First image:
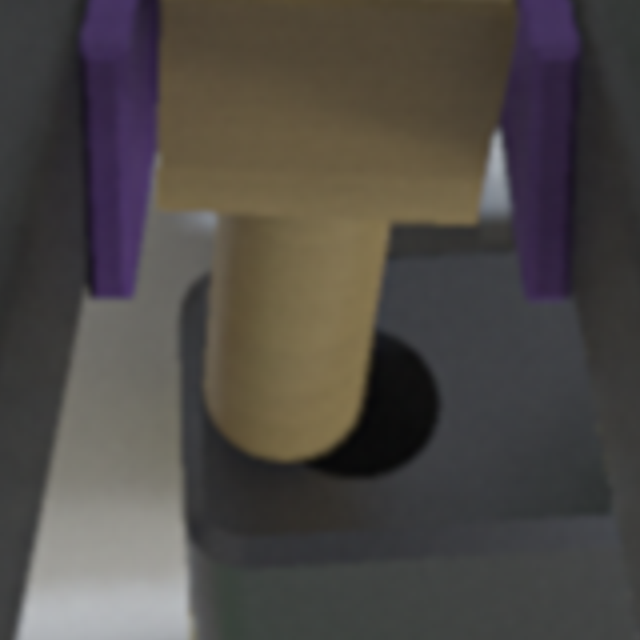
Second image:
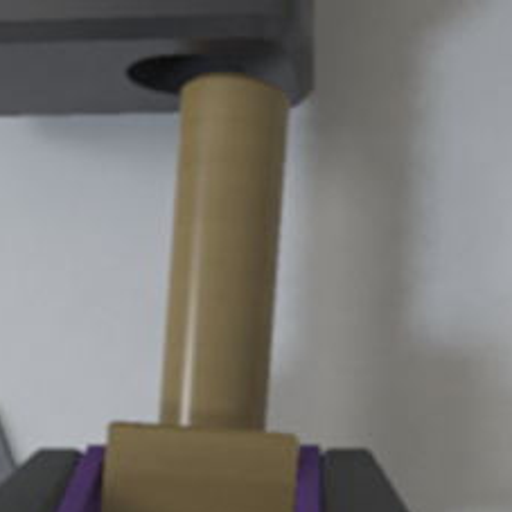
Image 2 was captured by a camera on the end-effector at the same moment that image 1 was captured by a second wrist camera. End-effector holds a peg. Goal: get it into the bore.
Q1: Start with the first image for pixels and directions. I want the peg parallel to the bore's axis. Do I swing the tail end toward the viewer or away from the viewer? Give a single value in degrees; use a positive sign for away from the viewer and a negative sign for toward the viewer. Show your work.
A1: If it were straight, the peg would be seen about 31° from end-on
It's seen about 29° from end-on
Its tail end leans 31 - 29 = 2° toward the viewer, so its tip points away from the viewer
Answer: 2

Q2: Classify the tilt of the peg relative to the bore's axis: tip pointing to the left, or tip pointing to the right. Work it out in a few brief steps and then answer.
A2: Tip at (282, 391)
30 mm back along its center line: (312, 134)
If it were straight, that would be at (275, 124)
The difference has a component of 36.8 px to the right
At about 16.89 px/mm, that's 36.8 / 16.89 = 2.2 mm
Its tail end leans asin(2.2 / 30) = 4° that way, so its tip points to the left
Answer: left

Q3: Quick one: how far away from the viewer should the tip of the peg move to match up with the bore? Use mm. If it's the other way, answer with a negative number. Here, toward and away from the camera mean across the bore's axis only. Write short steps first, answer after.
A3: The first image: tip at (282, 391), bore at (355, 401)
The second image: tip at (236, 91), bore at (185, 75)
Let g be the gap along the axis, d the offset away from the first image's camera, and s the offset to the right in the first image
s ≈ -5.1 mm
In the first image it looks 0.5 mm out along the axis: 0.5 g + 0.86 d + 0.03 s = 0.5
In the second image it looks 1.3 mm out along the axis: 0.94 g + 0.33 d + 0.04 s = 1.3
Solving: g = 1.7 mm, d = -0.2 mm
Answer: 0.2
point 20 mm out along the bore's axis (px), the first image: (358, 234)
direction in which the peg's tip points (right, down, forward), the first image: [-0.07, 0.71, 0.70]
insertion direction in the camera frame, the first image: [0.00, 0.73, 0.69]
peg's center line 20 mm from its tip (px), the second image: (222, 292)
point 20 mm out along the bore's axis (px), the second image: (186, 278)
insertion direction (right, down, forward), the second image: [0.00, -1.00, -0.03]
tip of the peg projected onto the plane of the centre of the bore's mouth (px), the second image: (236, 75)
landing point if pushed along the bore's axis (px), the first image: (282, 404)
